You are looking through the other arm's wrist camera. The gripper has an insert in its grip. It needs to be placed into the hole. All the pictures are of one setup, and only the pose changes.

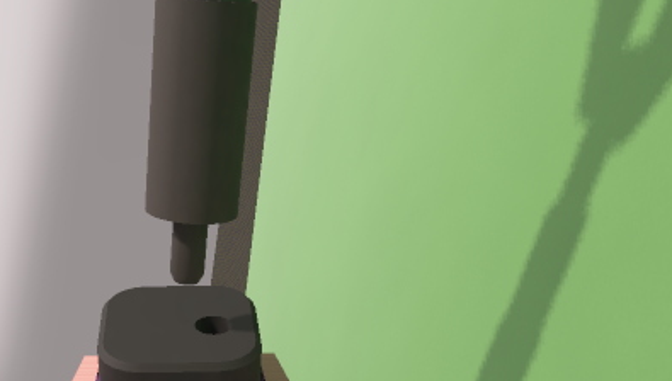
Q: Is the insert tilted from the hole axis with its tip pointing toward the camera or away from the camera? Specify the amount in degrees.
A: Toward, 8°

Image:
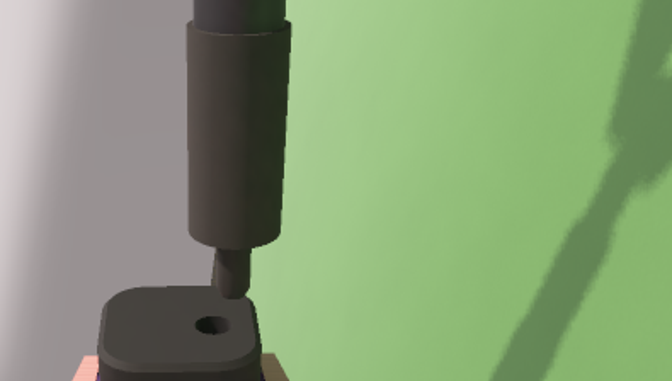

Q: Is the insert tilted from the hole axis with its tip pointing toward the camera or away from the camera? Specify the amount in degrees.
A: 0°

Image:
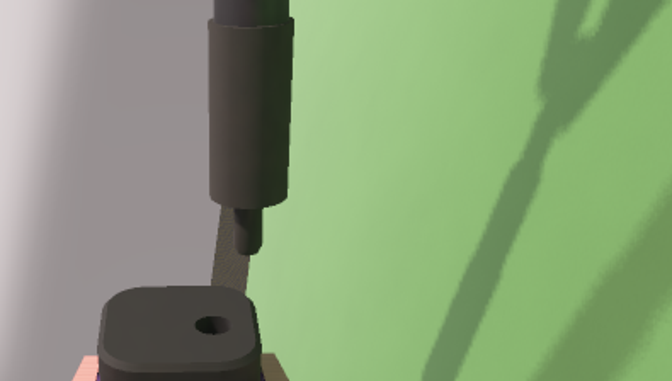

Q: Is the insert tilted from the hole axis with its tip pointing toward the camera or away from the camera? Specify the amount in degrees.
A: Toward, 2°

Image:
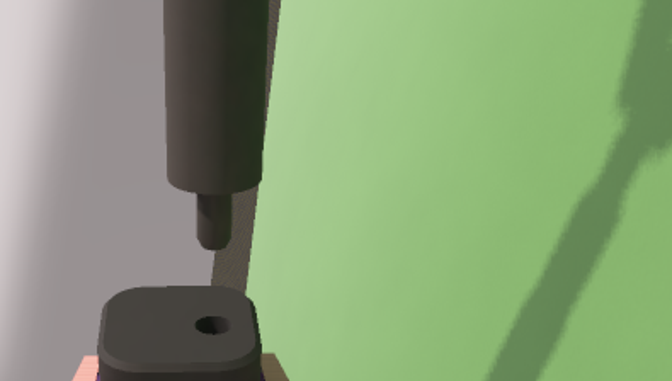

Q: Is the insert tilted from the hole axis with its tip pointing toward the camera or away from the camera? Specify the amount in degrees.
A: 0°
